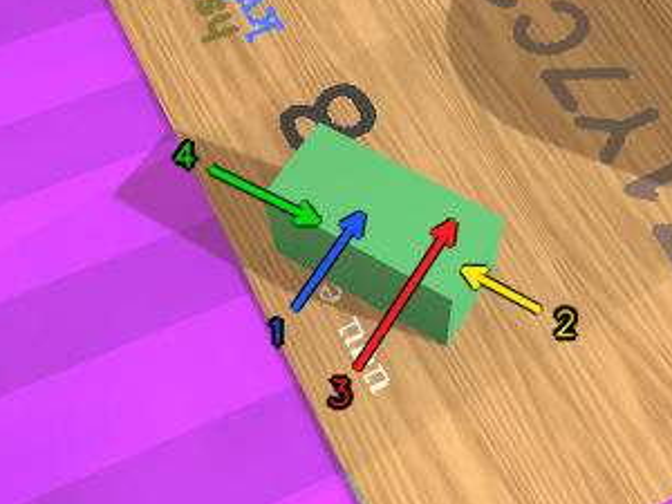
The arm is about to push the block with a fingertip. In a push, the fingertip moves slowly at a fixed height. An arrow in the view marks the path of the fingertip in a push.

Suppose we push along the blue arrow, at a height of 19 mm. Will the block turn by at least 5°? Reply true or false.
true

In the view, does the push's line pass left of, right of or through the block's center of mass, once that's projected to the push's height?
Left of it

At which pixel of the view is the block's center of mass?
(383, 236)

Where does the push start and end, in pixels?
From (295, 307) to (360, 215)
